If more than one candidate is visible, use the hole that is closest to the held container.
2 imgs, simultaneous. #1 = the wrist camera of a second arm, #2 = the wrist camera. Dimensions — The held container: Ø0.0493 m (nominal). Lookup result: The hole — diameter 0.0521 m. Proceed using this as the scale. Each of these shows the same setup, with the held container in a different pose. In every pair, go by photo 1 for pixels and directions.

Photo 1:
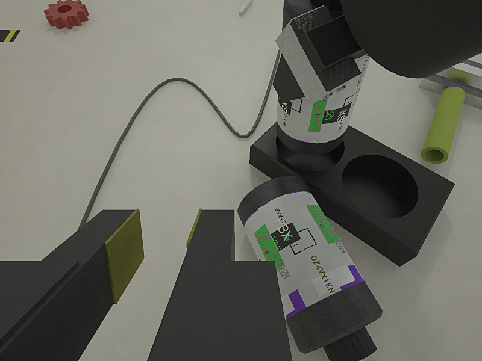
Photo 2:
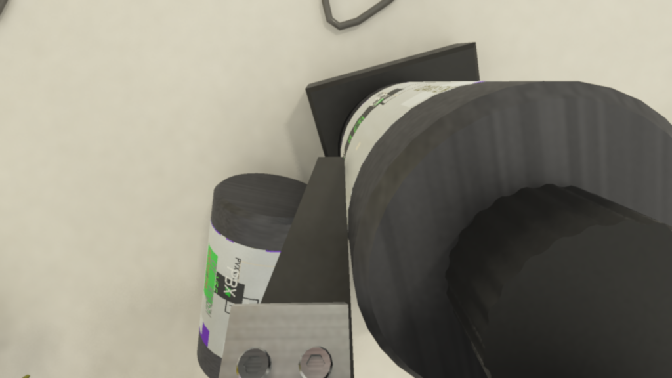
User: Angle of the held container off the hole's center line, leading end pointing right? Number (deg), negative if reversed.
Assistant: 4
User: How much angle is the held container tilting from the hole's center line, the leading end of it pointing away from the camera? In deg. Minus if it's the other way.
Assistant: -2
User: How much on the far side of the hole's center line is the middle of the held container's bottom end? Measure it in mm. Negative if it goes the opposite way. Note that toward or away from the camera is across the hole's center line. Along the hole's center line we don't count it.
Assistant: 1
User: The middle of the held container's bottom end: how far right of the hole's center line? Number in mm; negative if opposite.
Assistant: -3
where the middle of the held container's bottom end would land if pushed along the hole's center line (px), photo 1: x=306, y=140
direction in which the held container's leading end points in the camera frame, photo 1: [0.04, 0.57, 0.82]
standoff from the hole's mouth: 11 mm

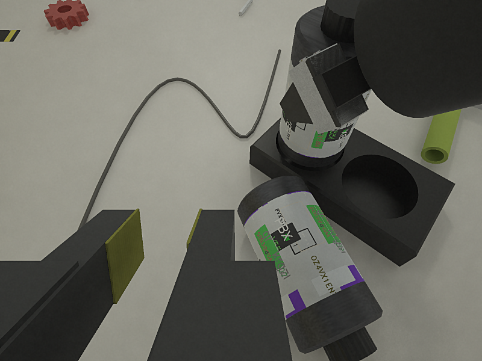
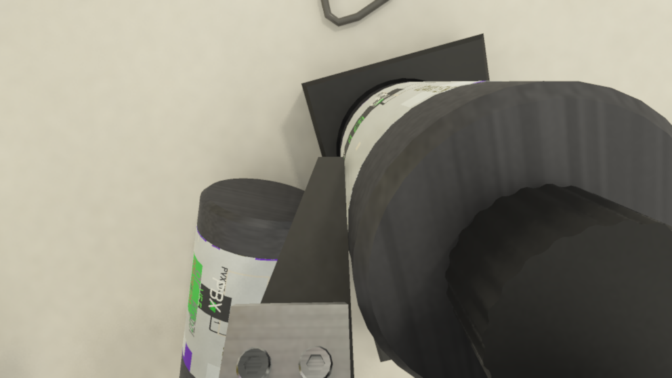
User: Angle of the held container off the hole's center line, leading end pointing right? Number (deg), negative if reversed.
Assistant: 0
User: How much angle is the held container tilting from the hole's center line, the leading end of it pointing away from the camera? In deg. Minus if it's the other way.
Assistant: 0
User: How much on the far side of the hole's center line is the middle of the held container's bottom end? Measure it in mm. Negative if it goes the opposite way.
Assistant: 0
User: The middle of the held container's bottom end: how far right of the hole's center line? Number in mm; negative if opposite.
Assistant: 0
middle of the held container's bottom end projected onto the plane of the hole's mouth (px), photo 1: x=309, y=142
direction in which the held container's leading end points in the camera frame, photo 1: [-0.01, 0.53, 0.85]
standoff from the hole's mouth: 1 mm

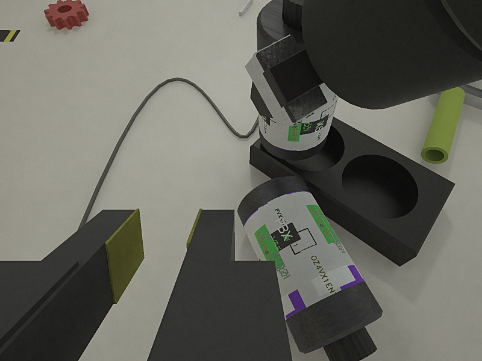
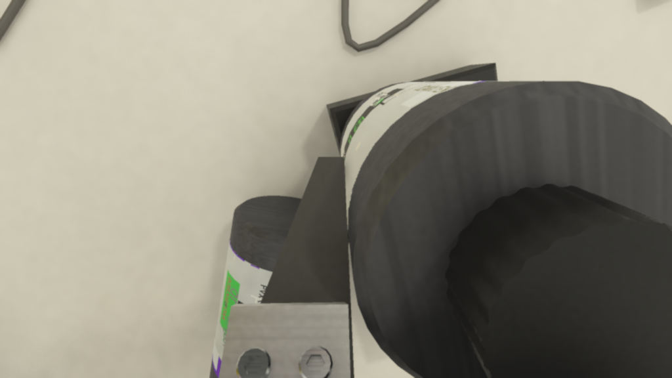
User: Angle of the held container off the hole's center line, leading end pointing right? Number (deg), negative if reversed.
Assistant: 3
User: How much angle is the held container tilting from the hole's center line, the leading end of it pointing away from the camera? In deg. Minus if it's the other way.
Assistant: 3
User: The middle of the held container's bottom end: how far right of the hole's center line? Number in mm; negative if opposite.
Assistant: -14
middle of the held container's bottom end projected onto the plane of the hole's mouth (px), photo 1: x=290, y=141
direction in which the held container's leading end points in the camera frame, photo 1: [0.06, 0.50, 0.87]
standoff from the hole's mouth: 8 mm
